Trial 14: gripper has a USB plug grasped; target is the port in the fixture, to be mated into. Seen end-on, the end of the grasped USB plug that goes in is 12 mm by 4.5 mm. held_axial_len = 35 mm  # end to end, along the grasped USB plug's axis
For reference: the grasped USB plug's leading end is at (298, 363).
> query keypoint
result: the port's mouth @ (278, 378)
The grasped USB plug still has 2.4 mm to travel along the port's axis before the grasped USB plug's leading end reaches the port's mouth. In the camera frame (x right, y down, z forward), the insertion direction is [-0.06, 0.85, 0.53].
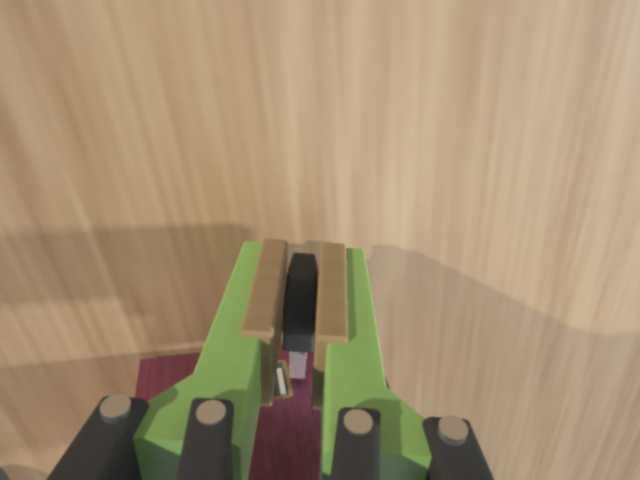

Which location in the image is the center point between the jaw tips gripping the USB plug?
(302, 274)
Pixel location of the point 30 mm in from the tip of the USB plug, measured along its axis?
(302, 280)
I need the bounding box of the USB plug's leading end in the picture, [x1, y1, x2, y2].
[288, 348, 306, 379]
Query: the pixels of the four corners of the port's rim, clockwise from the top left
(267, 364), (283, 362), (289, 394), (272, 396)
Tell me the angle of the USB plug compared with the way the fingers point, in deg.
90.0°
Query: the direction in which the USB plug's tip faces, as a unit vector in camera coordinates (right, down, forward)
[-0.06, 0.85, 0.53]
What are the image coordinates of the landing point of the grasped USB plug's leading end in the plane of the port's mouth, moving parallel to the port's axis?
(297, 369)
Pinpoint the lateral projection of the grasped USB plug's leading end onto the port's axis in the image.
(278, 372)
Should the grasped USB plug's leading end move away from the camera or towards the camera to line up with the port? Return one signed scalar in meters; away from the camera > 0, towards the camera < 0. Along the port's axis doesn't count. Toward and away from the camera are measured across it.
-0.0039
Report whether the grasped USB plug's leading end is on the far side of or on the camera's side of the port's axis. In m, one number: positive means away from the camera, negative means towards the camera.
0.0039
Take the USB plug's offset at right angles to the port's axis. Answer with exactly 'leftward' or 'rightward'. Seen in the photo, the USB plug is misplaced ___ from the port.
rightward
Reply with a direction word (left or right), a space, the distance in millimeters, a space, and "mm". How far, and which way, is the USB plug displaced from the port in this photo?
right 5.6 mm
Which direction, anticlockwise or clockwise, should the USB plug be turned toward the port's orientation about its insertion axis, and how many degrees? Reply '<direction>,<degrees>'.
anticlockwise,13.0
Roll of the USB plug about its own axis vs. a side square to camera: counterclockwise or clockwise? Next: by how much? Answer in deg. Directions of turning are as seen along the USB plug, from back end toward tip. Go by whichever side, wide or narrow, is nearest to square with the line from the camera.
Clockwise, 1.9°
